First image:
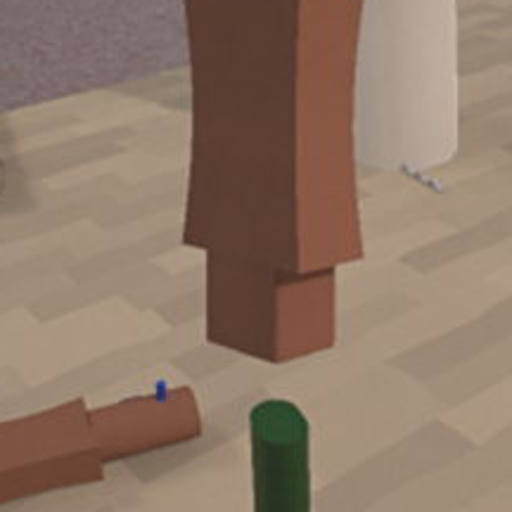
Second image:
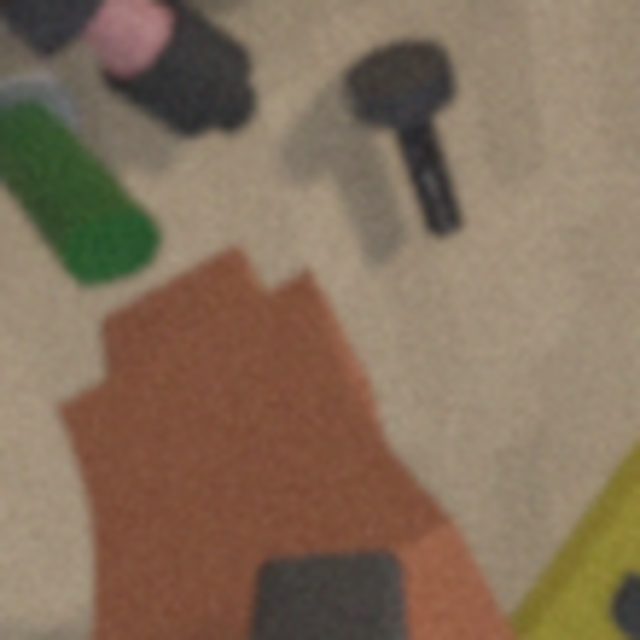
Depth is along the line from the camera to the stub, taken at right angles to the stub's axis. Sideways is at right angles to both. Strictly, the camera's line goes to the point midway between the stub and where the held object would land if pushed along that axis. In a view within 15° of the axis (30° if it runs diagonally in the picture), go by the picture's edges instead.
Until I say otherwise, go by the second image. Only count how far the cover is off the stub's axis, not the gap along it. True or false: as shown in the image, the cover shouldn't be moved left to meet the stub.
False
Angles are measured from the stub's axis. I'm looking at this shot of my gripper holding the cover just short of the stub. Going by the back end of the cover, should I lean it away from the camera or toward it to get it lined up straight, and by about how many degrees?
Away from the camera, 15°
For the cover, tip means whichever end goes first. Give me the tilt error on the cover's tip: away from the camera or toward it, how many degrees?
Away from the camera, 15°
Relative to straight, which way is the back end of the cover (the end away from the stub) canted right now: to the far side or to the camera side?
Camera side
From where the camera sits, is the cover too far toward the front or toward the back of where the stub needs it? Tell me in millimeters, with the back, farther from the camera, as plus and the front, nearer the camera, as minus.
+2.9 mm
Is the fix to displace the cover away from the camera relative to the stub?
No
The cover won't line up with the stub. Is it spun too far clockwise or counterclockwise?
It's spun 19° too far counterclockwise.
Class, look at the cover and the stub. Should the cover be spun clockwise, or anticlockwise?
clockwise
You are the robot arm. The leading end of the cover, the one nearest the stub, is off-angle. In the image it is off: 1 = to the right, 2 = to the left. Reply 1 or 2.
1
